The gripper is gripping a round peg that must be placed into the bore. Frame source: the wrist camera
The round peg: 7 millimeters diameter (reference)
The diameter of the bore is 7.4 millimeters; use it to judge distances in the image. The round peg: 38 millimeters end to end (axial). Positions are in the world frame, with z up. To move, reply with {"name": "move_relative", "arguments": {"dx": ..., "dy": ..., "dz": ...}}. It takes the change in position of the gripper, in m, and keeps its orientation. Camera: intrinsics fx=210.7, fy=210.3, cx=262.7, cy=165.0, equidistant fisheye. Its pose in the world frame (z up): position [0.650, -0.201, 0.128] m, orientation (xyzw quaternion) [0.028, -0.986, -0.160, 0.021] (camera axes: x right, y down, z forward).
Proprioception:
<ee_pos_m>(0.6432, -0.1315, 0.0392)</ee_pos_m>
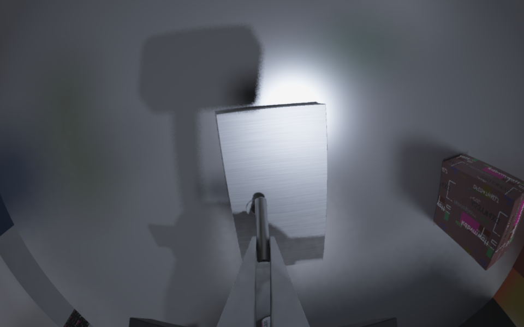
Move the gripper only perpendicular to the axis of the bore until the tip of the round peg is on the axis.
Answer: {"name": "move_relative", "arguments": {"dx": 0.0016, "dy": 0.0088, "dz": 0.0000}}
